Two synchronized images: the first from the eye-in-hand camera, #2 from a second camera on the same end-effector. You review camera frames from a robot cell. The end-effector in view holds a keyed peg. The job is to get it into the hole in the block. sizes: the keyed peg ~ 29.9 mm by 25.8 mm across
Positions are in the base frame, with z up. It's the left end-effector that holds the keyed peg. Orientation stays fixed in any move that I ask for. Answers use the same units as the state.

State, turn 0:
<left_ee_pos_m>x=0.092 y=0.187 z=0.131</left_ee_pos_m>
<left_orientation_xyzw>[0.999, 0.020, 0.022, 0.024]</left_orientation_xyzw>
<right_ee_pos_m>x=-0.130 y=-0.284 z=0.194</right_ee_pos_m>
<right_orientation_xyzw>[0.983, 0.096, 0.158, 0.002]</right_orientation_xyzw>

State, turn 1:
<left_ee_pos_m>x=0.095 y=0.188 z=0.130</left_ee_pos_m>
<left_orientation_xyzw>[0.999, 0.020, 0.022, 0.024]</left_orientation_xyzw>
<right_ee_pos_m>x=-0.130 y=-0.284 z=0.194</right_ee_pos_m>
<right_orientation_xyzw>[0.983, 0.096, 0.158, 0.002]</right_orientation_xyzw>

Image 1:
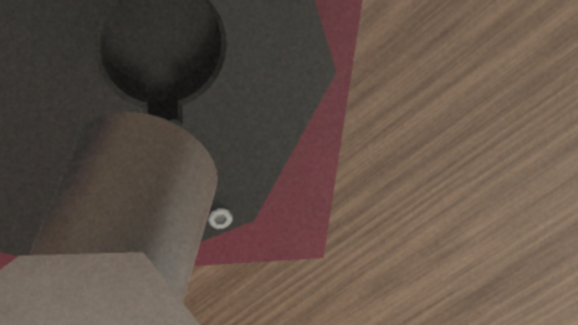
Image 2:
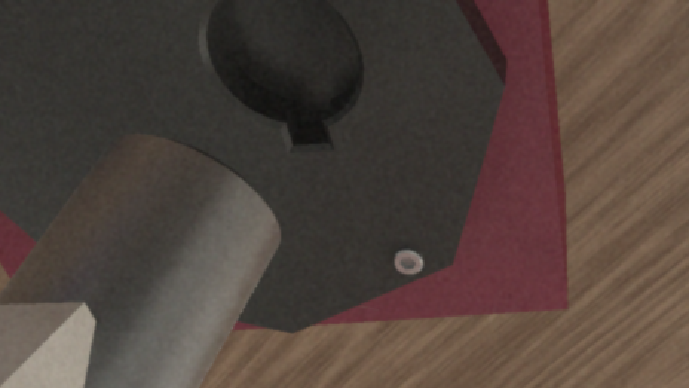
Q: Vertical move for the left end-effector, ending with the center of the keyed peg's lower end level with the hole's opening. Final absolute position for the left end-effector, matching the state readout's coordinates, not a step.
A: x=0.095 y=0.188 z=0.090

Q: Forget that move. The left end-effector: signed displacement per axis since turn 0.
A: x=0.003 y=0.001 z=-0.001

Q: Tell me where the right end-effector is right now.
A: x=-0.130 y=-0.284 z=0.194
